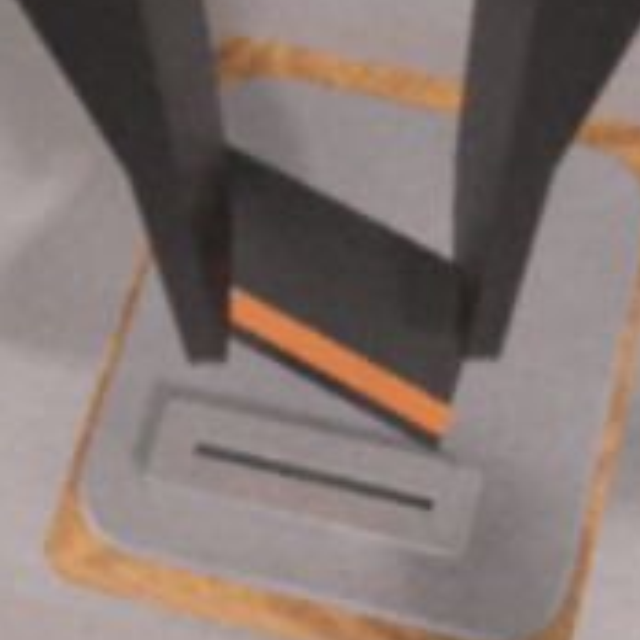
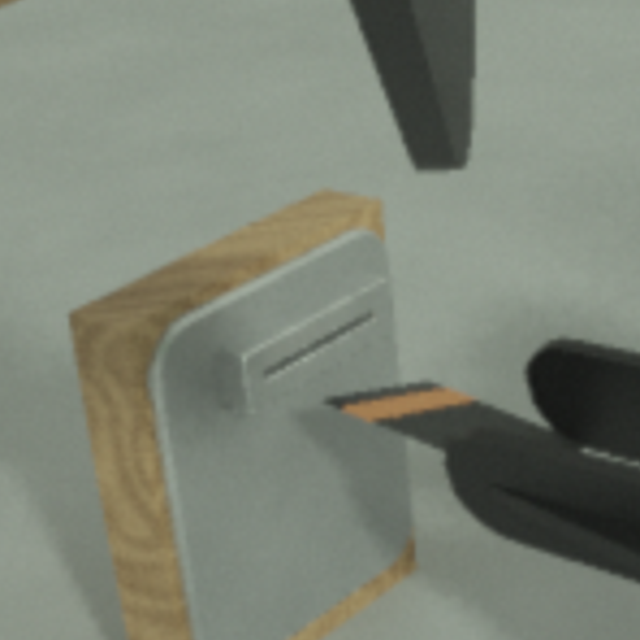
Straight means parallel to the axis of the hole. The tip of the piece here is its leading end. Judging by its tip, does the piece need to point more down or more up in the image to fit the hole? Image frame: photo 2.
down
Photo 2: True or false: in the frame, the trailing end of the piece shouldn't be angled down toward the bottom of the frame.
True
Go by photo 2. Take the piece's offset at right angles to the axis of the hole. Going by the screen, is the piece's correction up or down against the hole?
The correction is up on the screen.
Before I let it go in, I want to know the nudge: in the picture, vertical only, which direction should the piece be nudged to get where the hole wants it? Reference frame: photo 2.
Up
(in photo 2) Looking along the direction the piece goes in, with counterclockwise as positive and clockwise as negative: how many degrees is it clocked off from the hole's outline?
-16°
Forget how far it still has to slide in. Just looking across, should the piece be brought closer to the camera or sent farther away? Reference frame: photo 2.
closer
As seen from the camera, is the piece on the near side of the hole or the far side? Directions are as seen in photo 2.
far
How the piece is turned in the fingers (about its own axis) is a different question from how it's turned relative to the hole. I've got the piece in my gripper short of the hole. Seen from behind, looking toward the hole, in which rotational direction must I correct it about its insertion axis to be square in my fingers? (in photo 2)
Counter-clockwise
